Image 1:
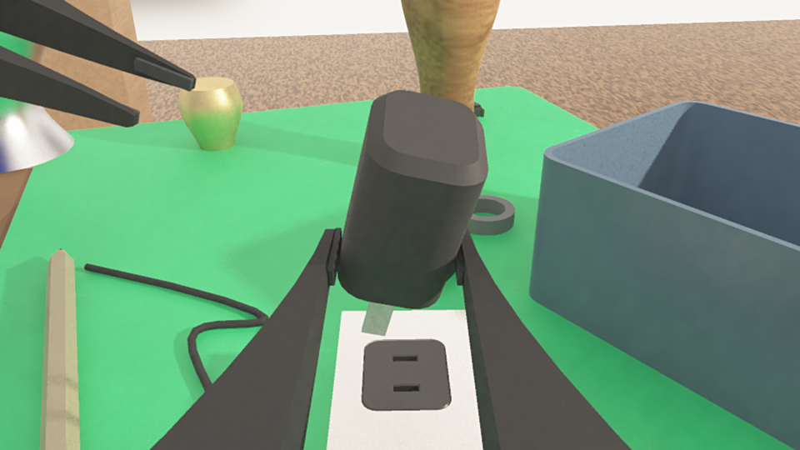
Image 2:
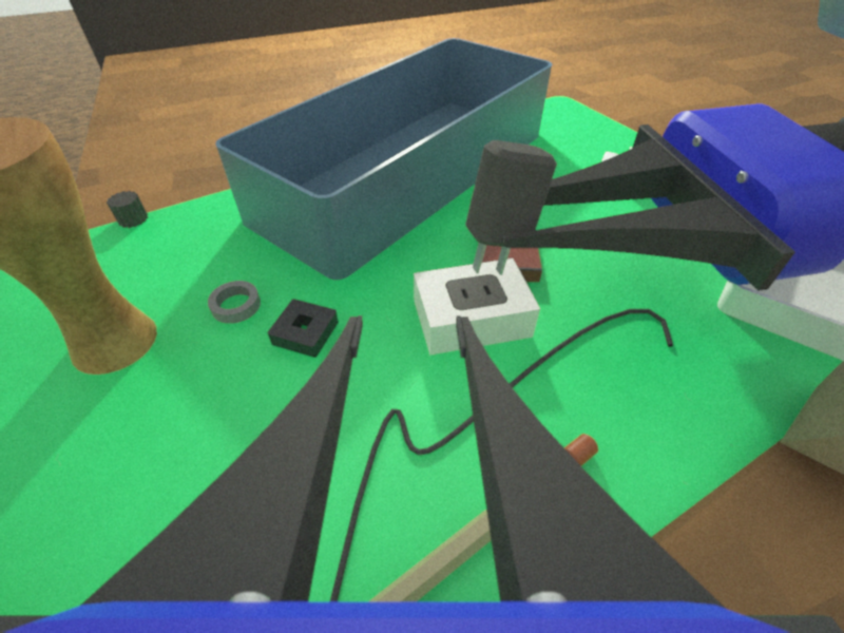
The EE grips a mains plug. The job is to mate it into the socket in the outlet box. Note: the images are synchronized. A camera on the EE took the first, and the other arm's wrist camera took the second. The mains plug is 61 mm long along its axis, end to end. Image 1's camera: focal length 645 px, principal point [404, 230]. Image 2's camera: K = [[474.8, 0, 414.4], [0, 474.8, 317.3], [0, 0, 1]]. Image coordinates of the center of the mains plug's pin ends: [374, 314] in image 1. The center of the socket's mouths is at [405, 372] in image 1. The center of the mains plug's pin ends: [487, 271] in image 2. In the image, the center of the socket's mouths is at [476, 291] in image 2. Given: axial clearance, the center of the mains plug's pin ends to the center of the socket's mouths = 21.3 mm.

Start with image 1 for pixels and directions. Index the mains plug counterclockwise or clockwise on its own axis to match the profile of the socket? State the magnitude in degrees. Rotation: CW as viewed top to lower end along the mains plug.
Counterclockwise, 1°

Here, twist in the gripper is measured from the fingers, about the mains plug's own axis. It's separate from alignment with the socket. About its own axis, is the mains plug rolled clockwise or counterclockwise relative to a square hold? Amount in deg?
Clockwise, 2°

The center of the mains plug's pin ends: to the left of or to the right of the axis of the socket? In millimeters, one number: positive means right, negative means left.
-8.3

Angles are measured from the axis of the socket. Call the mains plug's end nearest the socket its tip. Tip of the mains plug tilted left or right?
Left

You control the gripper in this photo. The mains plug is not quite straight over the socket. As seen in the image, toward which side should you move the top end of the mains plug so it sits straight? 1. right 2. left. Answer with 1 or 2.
2

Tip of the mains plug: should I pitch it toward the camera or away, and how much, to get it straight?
Toward, 14°

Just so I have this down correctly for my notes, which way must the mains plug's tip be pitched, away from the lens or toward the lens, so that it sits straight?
Toward

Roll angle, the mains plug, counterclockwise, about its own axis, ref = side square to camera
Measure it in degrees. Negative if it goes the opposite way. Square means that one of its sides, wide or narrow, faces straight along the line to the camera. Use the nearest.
9

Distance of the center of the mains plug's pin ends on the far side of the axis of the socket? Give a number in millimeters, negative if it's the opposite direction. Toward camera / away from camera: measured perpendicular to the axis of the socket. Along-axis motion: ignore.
-1.4

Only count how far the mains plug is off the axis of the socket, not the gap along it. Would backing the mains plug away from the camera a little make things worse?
No

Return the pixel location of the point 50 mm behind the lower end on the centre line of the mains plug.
[419, 166]

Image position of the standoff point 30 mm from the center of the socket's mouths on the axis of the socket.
[405, 283]

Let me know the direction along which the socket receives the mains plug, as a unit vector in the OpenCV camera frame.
[0.00, 0.88, 0.47]

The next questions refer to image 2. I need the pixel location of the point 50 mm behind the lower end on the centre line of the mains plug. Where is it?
[515, 172]

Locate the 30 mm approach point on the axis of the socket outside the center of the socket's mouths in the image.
[480, 248]

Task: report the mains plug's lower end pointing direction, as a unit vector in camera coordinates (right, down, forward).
[-0.17, 0.84, 0.52]

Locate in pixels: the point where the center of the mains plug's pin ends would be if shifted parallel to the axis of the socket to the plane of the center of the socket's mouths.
[483, 301]

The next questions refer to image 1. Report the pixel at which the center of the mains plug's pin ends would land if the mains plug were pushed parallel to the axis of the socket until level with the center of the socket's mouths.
[376, 376]
